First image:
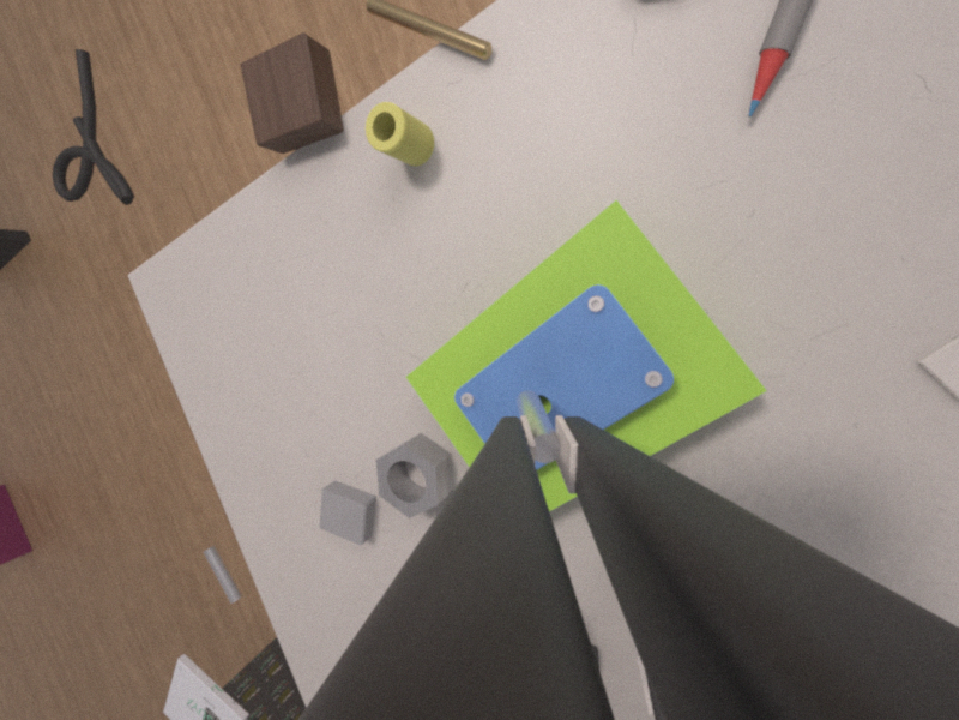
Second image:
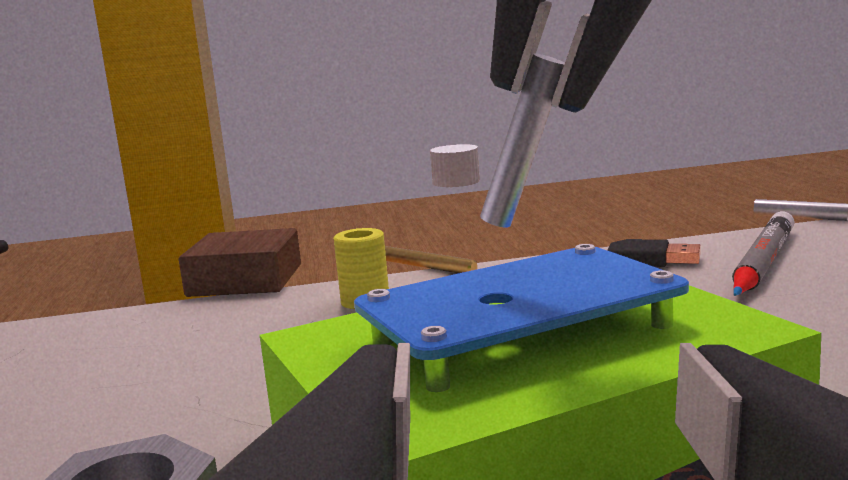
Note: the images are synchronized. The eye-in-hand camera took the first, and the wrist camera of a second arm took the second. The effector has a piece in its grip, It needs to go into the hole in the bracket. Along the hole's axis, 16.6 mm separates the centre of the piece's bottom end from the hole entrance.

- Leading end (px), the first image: (528, 401)
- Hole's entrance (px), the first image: (540, 405)
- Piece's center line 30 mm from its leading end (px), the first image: (540, 436)
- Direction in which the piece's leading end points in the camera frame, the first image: [0.00, -0.20, 0.98]
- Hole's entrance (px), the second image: (495, 298)
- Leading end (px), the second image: (495, 220)
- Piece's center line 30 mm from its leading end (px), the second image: (537, 94)
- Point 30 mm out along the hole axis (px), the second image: (487, 167)
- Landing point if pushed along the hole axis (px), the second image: (499, 289)
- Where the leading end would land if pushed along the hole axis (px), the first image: (540, 389)
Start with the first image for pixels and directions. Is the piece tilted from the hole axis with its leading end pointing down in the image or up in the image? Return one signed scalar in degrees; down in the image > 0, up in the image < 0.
-1
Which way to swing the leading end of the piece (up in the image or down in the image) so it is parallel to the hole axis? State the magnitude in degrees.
Down, 1°
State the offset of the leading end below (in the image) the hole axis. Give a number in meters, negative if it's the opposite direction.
-0.0060
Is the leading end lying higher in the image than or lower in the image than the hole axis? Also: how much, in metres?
Higher, 0.0060 m
